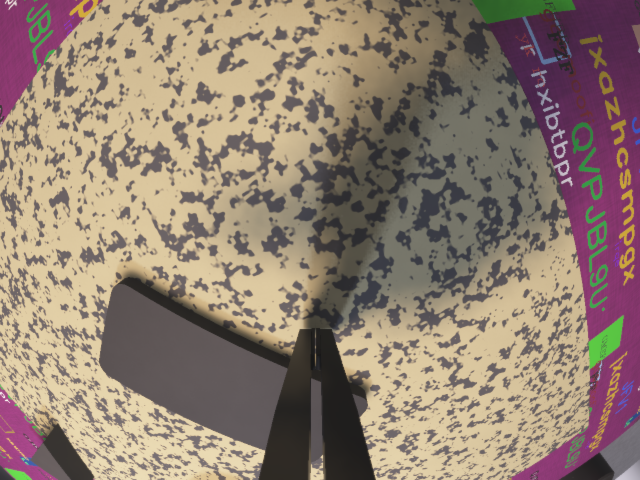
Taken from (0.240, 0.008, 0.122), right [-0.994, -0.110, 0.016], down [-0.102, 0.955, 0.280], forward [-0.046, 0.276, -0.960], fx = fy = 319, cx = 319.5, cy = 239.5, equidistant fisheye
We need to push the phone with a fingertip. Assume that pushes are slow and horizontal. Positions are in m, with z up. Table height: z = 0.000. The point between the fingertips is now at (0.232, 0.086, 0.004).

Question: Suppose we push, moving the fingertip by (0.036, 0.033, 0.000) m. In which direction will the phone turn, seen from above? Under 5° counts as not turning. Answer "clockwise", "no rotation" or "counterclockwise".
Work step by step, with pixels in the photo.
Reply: The push goes from (315, 335) to (235, 380).
In the photo, it goes mostly left.
The center of mass is at (223, 388).
The push's line passes through the center of mass.
Pushing left, through the center of mass, slides it with almost no turn.
Answer: no rotation

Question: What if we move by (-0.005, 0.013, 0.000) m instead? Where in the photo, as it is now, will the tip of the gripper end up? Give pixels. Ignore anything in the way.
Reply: (323, 359)

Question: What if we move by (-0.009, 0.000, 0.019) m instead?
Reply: (338, 362)

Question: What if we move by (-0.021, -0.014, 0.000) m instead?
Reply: (367, 311)

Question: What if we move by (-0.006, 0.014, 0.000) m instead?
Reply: (325, 360)
